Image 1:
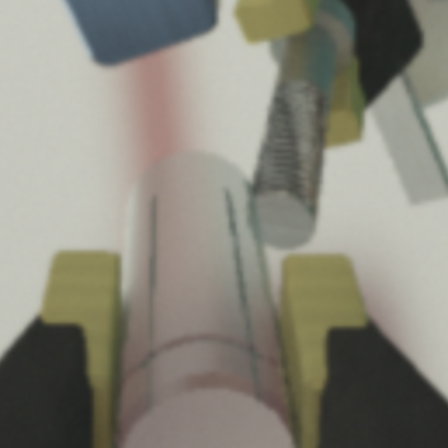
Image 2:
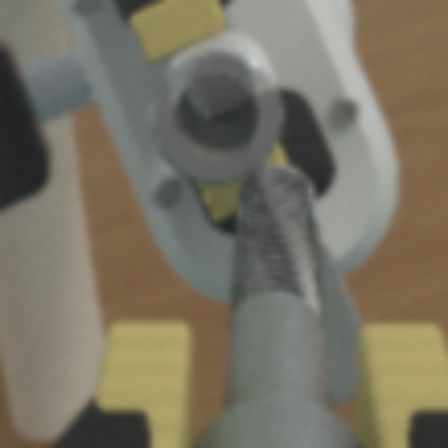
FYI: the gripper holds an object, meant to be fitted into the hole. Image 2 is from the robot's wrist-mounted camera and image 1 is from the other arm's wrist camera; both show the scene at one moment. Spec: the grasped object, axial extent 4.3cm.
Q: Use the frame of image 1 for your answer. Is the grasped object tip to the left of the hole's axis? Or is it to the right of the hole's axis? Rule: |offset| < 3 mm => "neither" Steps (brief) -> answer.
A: Tip at x=280, y=222, hole at x=192, y=208
Gap along the axis ≈ 1.1 mm
Pushed straight in, it lands at x=281, y=229
Its miss has a component of 85.6 px right
Scale that way ≈ 9.36 px/mm
Offset = 85.6 / 9.36 = 9.1 mm
Answer: right

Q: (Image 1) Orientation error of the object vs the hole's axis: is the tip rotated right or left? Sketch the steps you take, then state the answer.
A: Tip at x=280, y=222
30 mm back along its center line: x=305, y=71
If it were straight, that would be at x=251, y=96
The difference has a component of 56.5 px right
At about 7.06 px/mm, that's 56.5 / 7.06 = 8.0 mm
Its rear end leans asin(8.0 / 30) = 15° that way, so its tip points left
Answer: left

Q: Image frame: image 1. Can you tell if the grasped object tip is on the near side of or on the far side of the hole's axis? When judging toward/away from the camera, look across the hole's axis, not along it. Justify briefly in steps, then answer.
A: Tip at x=280, y=222, hole at x=192, y=208
Gap along the axis ≈ 1.1 mm
Pushed straight in, it lands at x=281, y=229
Its miss has a component of 33.4 px to the far side
Scale that way ≈ 8.52 px/mm
Offset = 33.4 / 8.52 = 3.9 mm
Answer: far side

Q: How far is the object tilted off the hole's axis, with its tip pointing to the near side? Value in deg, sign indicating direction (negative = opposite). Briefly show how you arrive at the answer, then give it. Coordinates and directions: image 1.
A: Tip at x=280, y=222
30 mm back along its center line: x=305, y=71
If it were straight, that would be at x=251, y=96
The difference has a component of 20.7 px to the near side
At about 6.61 px/mm, that's 20.7 / 6.61 = 3.1 mm
Its rear end leans asin(3.1 / 30) = 6° that way, so its tip points to the far side
Answer: -6
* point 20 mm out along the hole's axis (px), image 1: x=186, y=118
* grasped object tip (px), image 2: x=275, y=197
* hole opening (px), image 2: x=216, y=117
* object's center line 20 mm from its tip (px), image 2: x=276, y=321
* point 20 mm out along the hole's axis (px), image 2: x=212, y=152
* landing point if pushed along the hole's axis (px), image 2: x=275, y=195

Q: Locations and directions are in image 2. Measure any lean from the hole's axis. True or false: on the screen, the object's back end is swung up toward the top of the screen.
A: False

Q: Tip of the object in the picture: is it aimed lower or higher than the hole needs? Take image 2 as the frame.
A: higher
